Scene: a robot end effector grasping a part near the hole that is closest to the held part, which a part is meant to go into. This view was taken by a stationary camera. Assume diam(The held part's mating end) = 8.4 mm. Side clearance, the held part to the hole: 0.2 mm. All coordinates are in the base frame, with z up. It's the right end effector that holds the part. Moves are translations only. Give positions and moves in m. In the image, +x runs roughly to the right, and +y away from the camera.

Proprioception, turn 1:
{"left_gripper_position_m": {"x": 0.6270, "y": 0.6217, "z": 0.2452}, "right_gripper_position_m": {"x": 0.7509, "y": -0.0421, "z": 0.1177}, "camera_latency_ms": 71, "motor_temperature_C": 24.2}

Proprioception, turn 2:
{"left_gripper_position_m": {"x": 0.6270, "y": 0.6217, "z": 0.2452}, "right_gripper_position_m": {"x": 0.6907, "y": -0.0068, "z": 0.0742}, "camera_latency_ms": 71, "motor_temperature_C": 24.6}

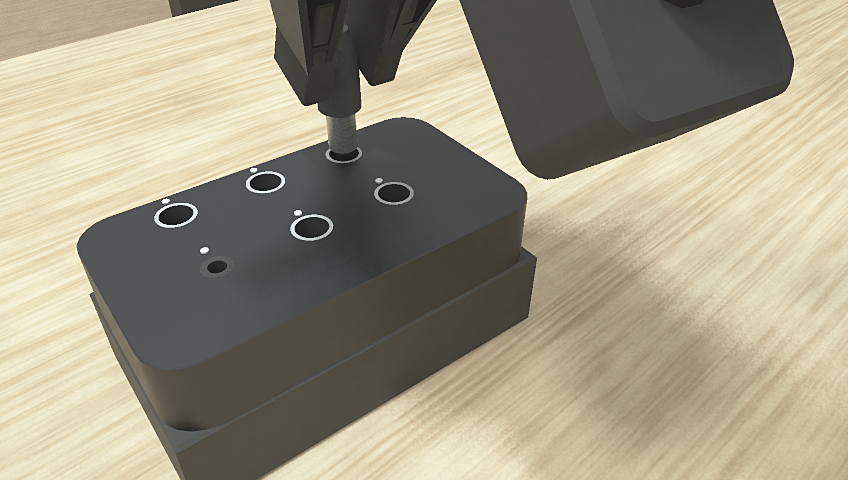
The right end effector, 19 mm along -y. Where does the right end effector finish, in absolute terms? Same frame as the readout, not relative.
{"x": 0.6907, "y": -0.0258, "z": 0.0742}
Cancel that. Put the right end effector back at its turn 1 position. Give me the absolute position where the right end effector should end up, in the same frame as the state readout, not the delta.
{"x": 0.7509, "y": -0.0421, "z": 0.1177}
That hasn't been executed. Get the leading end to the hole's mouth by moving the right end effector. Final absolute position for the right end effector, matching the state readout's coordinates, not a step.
{"x": 0.6907, "y": -0.0068, "z": 0.0728}
